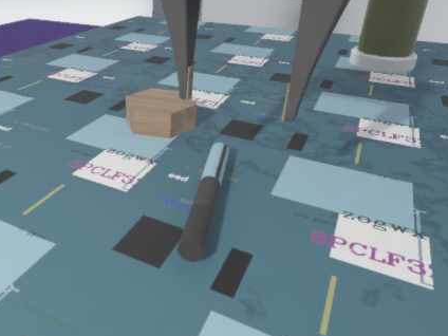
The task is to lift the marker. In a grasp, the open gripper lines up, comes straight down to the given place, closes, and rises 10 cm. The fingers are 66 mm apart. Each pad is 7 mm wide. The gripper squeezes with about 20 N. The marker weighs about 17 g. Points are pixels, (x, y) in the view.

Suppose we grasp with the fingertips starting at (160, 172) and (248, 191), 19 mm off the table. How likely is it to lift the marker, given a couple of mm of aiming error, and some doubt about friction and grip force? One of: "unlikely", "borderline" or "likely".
unlikely
